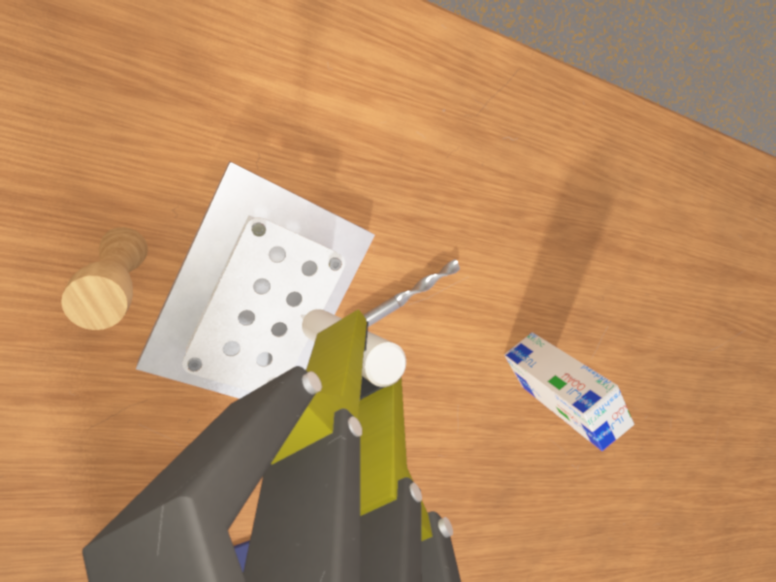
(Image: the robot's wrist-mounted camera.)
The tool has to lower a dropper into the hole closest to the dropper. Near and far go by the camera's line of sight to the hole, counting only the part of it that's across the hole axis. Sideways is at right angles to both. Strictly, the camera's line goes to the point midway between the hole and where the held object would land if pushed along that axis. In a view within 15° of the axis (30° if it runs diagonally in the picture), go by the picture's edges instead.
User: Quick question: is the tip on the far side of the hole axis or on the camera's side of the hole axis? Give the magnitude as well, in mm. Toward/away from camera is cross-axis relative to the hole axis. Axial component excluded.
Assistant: 0 mm

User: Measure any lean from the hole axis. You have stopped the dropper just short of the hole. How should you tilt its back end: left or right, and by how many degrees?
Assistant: Left, 10°

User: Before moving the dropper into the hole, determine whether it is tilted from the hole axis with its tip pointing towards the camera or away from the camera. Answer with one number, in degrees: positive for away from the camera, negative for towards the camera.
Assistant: +6

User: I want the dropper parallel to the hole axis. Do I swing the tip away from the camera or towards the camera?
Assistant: Towards
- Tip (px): (302, 315)
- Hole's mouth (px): (294, 299)
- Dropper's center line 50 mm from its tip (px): (340, 338)
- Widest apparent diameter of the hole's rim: 17 px
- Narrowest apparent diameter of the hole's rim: 16 px
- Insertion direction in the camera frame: [-0.35, -0.31, 0.88]
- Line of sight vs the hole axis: 21°
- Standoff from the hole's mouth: 23 mm
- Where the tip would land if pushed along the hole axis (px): (293, 300)
